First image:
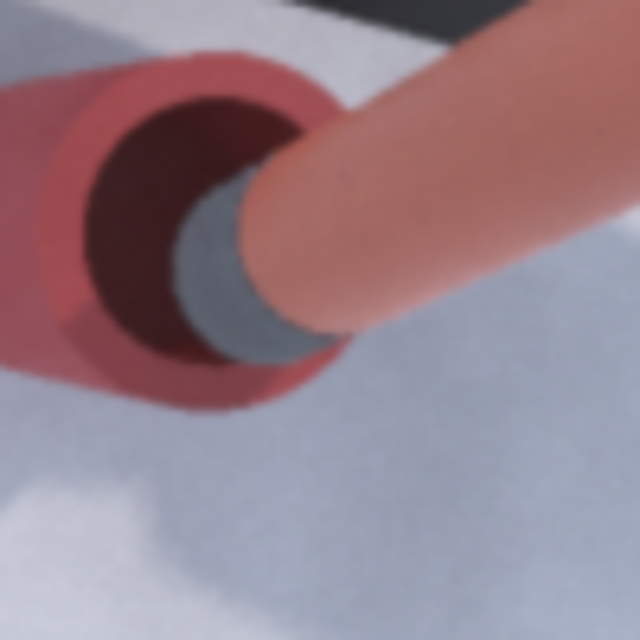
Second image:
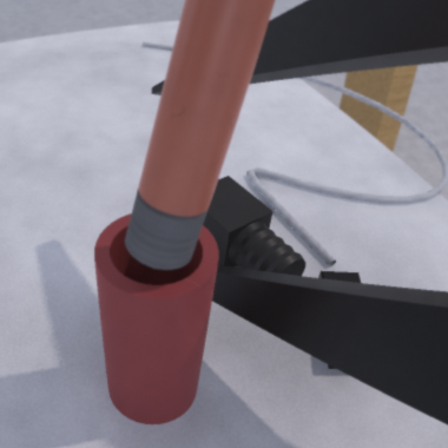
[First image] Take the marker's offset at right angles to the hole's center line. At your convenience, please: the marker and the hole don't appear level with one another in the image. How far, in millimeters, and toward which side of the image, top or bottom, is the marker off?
Toward the bottom, 3.3 mm
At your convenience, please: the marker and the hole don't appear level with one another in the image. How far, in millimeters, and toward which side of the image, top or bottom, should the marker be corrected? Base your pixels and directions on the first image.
Toward the top, 3.3 mm
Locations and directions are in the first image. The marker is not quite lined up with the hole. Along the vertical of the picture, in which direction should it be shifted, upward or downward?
Upward
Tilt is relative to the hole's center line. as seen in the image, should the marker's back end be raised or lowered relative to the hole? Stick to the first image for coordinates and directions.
it should be lowered.
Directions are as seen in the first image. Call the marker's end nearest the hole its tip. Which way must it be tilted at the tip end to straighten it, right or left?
right
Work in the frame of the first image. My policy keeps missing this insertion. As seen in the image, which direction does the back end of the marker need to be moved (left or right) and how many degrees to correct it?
Left, 6 degrees
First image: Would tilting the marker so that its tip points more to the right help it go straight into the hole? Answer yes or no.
yes
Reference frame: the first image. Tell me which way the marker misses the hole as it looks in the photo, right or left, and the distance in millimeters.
Right, 2.4 millimeters
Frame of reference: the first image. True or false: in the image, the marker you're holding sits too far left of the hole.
False
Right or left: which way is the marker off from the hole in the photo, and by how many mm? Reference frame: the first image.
Right, 2.4 mm
